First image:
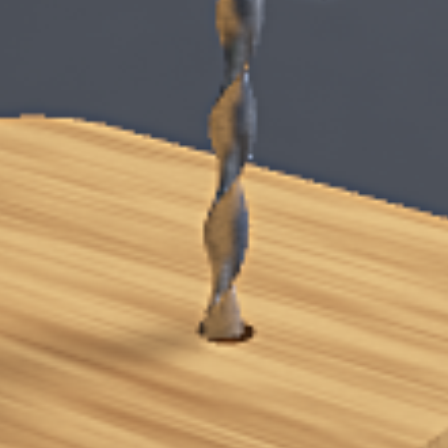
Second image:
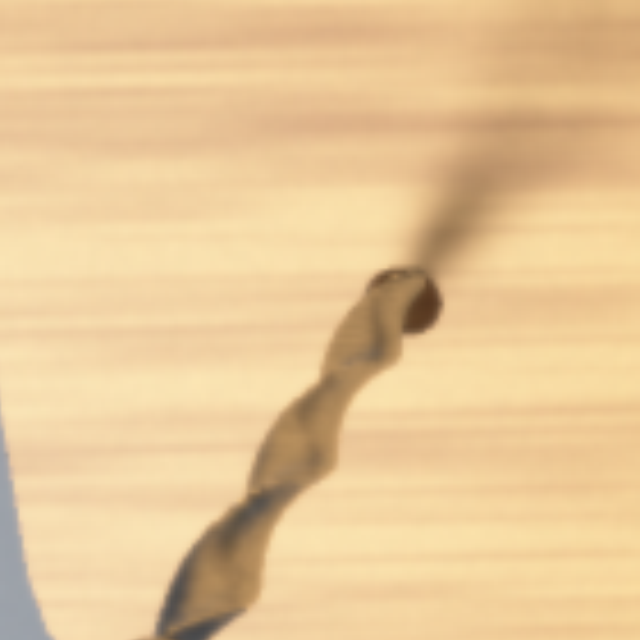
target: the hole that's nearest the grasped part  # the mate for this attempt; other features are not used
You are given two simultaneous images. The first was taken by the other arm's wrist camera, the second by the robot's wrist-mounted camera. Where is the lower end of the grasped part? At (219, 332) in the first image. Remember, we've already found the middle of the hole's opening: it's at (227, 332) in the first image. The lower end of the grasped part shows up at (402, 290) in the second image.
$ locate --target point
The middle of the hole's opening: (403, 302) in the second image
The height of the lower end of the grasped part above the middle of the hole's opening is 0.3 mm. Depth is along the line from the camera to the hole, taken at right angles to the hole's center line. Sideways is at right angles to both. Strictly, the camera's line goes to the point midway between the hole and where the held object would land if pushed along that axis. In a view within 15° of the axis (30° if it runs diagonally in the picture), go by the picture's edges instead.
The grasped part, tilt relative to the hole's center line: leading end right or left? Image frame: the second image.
Right

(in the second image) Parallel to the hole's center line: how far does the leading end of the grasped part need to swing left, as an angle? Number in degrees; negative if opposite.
4

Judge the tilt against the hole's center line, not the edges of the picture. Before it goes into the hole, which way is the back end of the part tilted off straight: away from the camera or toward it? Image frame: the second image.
The back end is tilted 2° away from the camera.

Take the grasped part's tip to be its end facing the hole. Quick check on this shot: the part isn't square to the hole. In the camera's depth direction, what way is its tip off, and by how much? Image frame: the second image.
Toward the camera, 2°
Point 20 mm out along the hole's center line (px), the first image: (225, 98)
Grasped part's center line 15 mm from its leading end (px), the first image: (230, 161)
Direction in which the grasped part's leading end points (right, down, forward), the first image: [-0.06, 0.95, 0.30]
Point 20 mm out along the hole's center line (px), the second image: (292, 534)
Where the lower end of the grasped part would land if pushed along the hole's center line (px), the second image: (403, 287)
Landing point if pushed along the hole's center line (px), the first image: (219, 335)

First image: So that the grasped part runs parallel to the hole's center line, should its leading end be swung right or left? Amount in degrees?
Right, 4 deg

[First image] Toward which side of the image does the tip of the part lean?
Left
